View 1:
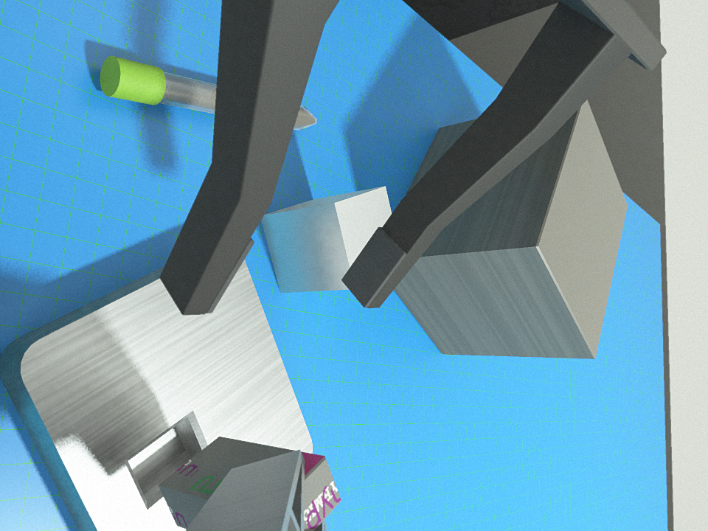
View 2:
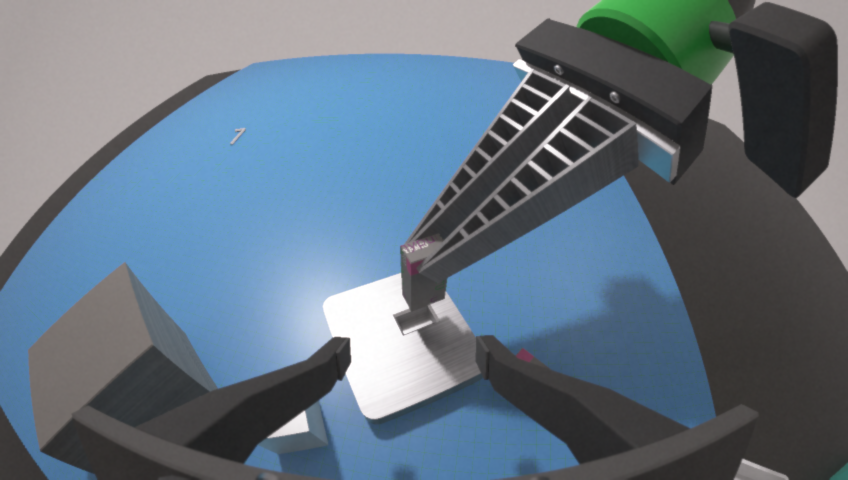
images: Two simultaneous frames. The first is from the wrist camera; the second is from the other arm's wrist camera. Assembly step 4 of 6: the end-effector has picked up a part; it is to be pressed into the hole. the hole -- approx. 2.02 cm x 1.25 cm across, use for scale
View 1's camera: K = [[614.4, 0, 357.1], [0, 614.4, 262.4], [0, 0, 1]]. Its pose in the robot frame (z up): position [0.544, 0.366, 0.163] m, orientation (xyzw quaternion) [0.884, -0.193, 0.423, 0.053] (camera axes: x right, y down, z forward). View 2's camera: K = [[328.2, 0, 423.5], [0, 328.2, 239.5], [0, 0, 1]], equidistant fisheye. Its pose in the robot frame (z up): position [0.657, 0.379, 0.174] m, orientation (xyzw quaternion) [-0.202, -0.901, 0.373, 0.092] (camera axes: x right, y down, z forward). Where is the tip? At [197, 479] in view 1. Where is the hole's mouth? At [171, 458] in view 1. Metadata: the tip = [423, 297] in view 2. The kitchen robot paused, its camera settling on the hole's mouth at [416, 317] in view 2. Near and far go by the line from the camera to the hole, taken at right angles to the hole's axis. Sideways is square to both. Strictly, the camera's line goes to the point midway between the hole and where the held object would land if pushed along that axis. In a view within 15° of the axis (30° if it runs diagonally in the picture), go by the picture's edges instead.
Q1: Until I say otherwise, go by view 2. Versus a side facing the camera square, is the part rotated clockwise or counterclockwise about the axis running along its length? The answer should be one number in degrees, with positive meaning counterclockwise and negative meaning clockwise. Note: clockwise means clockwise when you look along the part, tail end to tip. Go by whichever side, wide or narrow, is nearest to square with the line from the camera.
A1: 27
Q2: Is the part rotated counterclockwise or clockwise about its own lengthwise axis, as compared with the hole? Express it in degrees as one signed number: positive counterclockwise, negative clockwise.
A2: 0
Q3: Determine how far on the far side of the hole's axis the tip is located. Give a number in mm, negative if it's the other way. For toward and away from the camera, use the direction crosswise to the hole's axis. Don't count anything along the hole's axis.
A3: 2
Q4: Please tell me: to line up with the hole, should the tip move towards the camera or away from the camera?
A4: towards
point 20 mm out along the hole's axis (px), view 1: [216, 468]
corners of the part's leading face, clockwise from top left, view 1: [159, 485], [217, 438], [232, 473], [176, 522]
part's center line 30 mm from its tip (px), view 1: [279, 501]
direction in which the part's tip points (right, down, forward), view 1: [-0.76, 0.07, 0.64]
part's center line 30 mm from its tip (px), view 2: [424, 259]
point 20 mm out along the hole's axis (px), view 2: [415, 297]
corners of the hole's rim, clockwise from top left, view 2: [395, 315], [427, 303], [436, 320], [404, 333]
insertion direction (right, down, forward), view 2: [-0.02, 0.71, 0.70]
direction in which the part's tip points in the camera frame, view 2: [-0.03, 0.71, 0.70]
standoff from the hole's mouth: 18 mm
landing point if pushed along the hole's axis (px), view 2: [422, 314]
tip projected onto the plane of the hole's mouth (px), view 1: [158, 469]
